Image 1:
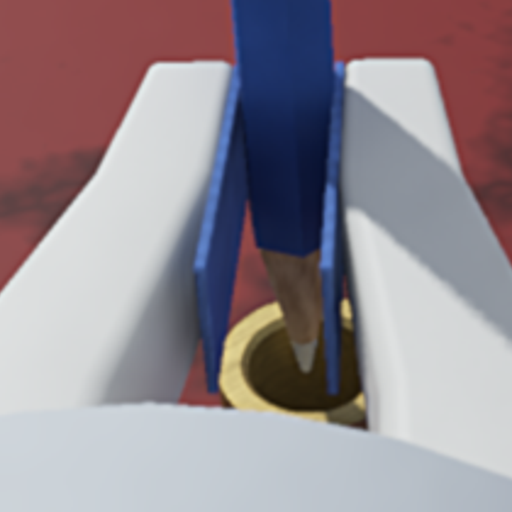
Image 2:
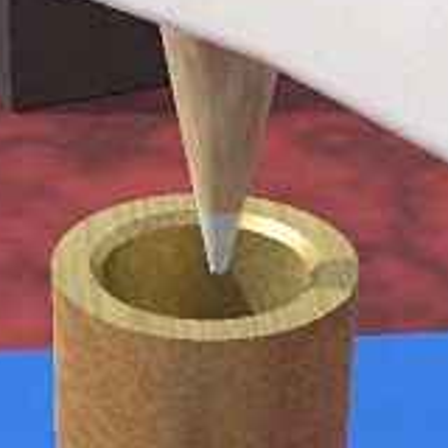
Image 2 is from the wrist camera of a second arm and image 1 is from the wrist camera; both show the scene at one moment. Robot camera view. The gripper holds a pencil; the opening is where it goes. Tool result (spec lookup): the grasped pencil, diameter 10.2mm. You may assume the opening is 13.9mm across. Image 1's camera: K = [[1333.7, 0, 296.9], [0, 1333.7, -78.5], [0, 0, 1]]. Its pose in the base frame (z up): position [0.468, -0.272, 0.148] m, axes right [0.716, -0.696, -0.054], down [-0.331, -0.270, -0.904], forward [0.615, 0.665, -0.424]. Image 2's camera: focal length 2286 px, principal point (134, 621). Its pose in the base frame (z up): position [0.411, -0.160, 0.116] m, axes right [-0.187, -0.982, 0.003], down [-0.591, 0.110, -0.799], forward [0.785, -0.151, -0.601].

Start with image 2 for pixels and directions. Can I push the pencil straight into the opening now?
Yes. It's lined up and straight, so guide it straight in.

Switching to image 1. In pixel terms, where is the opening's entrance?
(310, 360)

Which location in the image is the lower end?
(305, 368)

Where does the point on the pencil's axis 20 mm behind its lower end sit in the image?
(295, 217)

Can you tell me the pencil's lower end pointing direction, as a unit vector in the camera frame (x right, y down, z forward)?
[0.06, 0.90, 0.42]

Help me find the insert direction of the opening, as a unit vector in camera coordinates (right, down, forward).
[0.05, 0.90, 0.42]

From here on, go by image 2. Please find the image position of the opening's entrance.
(205, 262)

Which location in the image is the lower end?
(218, 269)

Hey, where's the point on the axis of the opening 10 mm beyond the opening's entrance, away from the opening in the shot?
(208, 121)

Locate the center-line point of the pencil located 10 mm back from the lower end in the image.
(222, 127)

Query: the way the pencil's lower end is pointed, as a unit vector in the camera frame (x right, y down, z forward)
[0.00, 0.80, 0.60]

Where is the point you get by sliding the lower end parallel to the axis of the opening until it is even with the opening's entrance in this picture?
(218, 271)

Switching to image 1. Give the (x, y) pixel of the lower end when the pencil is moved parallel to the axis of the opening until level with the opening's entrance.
(306, 369)

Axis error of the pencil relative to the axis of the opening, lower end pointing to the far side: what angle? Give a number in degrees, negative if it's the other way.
0

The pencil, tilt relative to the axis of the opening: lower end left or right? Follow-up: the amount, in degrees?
0°
